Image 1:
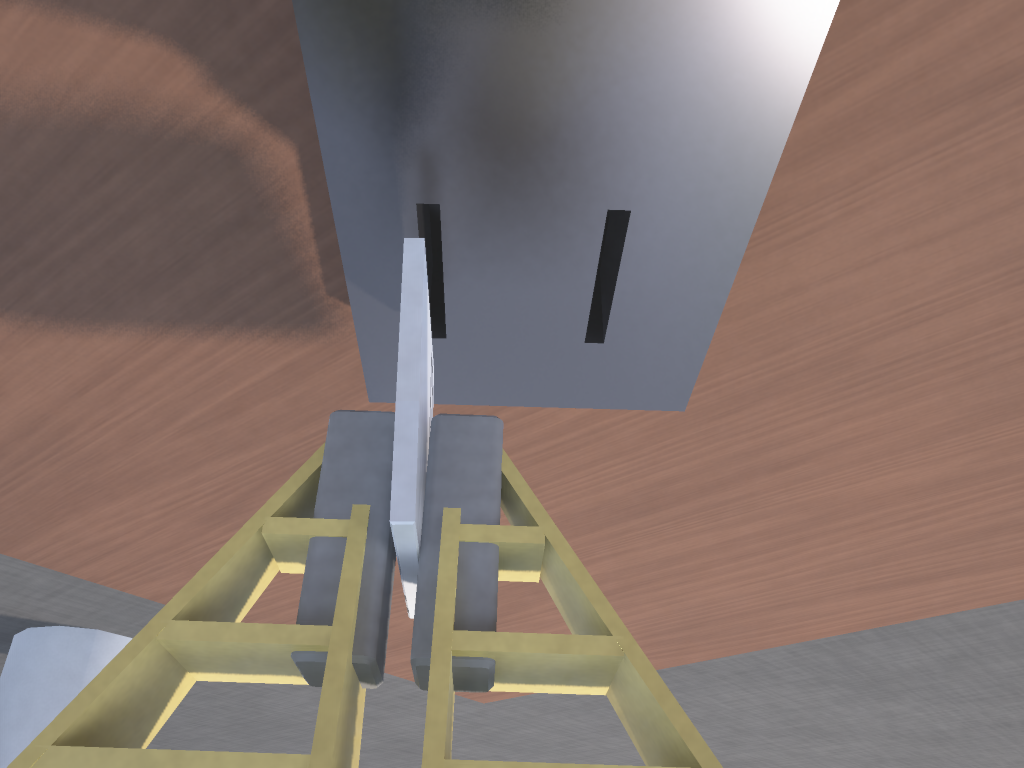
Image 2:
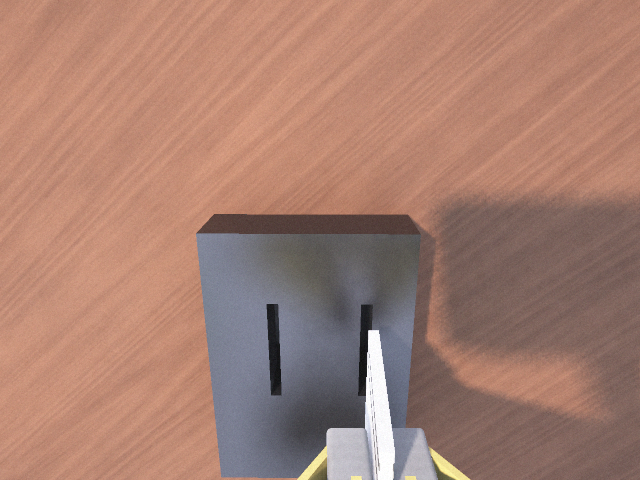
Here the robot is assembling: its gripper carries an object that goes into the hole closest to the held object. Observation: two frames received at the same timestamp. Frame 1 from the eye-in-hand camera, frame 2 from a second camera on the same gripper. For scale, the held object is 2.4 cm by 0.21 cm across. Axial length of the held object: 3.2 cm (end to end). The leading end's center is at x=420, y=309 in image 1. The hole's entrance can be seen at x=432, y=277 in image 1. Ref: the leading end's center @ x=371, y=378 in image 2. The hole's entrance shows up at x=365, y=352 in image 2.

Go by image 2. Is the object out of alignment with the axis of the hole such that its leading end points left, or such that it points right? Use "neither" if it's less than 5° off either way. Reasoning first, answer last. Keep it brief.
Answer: Leading end at x=371, y=378
20 mm back along its center line: x=377, y=452
If it were straight, that would be at x=382, y=452
The difference has a component of 4.9 px left
At about 5.82 px/mm, that's 4.9 / 5.82 = 0.8 mm
Its rear end leans asin(0.8 / 20) = 2° that way, so its leading end points right
Answer: neither
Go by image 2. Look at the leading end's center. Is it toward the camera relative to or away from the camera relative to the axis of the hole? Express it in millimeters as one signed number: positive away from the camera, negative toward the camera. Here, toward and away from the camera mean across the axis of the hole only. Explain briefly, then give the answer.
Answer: Image 2: leading end at x=371, y=378, hole at x=365, y=352
Image 1: leading end at x=420, y=309, hole at x=432, y=277
Let g be the gap along the axis, d the offset away from image 2's camera, and s the offset to the right in image 2
s ≈ 0.5 mm
In image 2 it looks 5.6 mm out along the axis: 0.56 g + 0.83 d = 5.6
In image 1 it looks 3.7 mm out along the axis: 0.76 g - 0.63 d + 0.16 s = 3.7
Solving: g = 6.6 mm, d = 2.3 mm
Answer: 2.3
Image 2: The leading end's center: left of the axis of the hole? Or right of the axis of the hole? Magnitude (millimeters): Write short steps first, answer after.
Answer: Leading end at x=371, y=378, hole at x=365, y=352
Gap along the axis ≈ 6.7 mm
Pushed straight in, it lands at x=368, y=360
Its miss has a component of 2.3 px right
Scale that way ≈ 4.35 px/mm
Offset = 2.3 / 4.35 = 0.5 mm
Answer: Right, 0.5 mm
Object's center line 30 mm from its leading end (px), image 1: x=412, y=557
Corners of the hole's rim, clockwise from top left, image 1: x=416, y=203, x=439, y=204, x=446, y=338, x=426, y=338
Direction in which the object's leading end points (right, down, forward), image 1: [-0.03, -0.84, 0.55]
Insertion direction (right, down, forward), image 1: [0.02, -0.83, 0.55]
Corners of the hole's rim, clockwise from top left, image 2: x=361, y=304, x=372, y=304, x=368, y=396, x=358, y=395
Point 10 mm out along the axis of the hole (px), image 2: x=369, y=380
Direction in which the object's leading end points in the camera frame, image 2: [0.05, -0.33, 0.94]
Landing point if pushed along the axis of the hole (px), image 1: x=424, y=265
